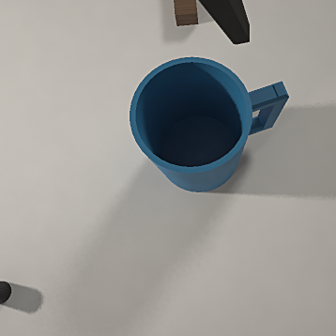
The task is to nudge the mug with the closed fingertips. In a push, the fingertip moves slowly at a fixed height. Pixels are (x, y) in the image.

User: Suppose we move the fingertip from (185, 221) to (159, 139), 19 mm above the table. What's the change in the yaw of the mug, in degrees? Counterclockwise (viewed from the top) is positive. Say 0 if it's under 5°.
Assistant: -34
